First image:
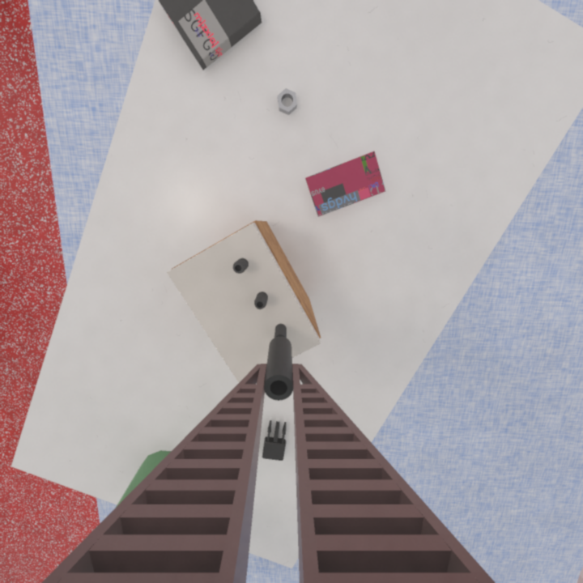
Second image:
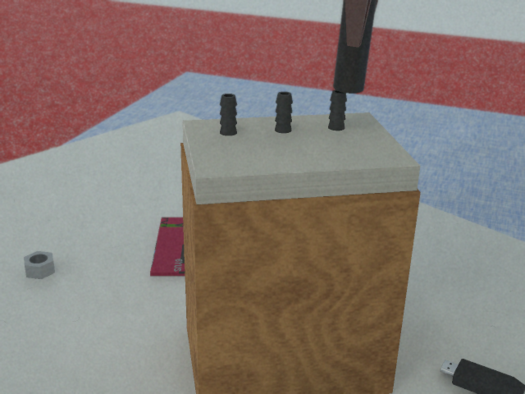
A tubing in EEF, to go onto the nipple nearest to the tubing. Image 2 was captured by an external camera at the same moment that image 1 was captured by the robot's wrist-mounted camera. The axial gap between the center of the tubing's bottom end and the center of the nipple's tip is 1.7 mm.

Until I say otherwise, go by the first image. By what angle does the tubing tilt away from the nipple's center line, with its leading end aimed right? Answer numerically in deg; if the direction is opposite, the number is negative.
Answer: -0.4

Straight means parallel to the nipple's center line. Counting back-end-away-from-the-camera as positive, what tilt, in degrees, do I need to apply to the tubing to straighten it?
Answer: -2.7 degrees

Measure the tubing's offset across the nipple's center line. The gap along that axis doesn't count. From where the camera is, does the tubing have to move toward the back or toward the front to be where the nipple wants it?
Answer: front

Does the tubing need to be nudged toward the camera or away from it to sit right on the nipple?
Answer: Toward it
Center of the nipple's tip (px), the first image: [280, 339]
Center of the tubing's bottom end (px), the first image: [280, 346]
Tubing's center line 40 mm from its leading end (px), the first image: [278, 387]
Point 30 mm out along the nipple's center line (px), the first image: [278, 363]
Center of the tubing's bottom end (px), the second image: [348, 88]
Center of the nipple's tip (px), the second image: [339, 91]
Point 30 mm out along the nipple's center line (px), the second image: [344, 20]
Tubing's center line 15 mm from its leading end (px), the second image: [352, 54]
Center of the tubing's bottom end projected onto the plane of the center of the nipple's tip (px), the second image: [347, 92]
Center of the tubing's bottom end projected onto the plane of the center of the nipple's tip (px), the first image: [280, 345]

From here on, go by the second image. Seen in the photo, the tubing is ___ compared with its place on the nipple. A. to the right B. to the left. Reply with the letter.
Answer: A

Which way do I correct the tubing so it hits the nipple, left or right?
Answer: left
